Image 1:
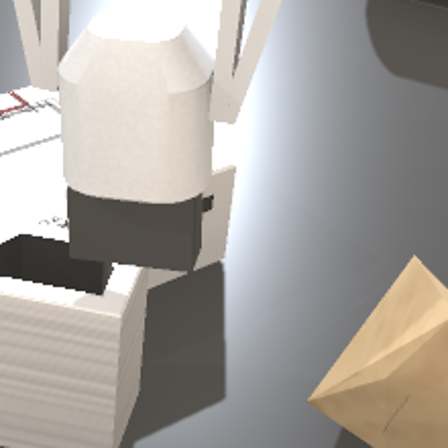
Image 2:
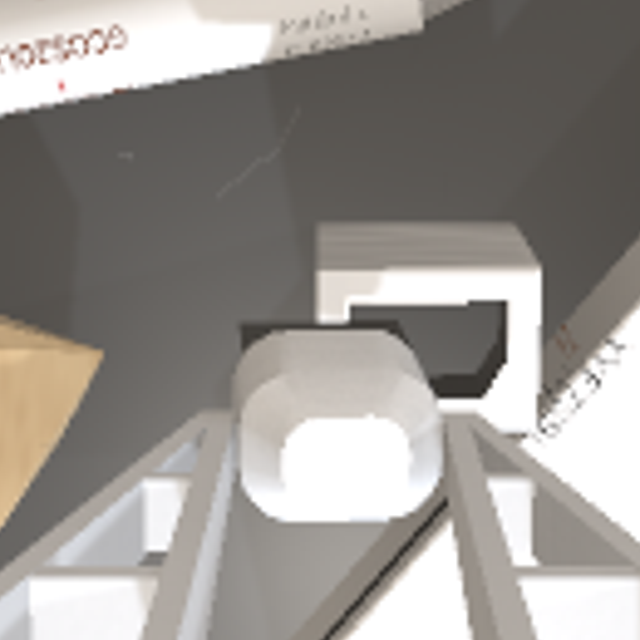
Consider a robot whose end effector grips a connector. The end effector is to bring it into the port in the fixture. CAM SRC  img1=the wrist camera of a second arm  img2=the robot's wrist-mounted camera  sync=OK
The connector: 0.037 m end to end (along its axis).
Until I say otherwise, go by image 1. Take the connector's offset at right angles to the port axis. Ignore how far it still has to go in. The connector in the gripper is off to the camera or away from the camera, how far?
To the camera, 2 mm.
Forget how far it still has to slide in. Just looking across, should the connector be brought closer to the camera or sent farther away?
farther away
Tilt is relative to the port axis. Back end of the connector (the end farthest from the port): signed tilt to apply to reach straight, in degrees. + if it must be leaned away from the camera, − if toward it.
-2°
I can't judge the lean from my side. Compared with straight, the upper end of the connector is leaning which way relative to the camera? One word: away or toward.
away
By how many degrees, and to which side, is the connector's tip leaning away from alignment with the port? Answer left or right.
4 degrees, right
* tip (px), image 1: [139, 245]
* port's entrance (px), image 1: [51, 261]
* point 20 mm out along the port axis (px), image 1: [54, 155]
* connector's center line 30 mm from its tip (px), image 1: [137, 70]
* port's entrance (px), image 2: [428, 351]
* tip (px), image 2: [318, 369]
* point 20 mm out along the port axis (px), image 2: [438, 393]
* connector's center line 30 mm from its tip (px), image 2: [340, 444]
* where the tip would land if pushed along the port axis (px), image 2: [318, 357]
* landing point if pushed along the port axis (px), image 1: [137, 275]
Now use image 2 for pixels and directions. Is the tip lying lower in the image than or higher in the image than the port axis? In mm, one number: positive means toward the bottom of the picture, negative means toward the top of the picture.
1
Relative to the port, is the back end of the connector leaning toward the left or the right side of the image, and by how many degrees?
Toward the right side, 5 degrees
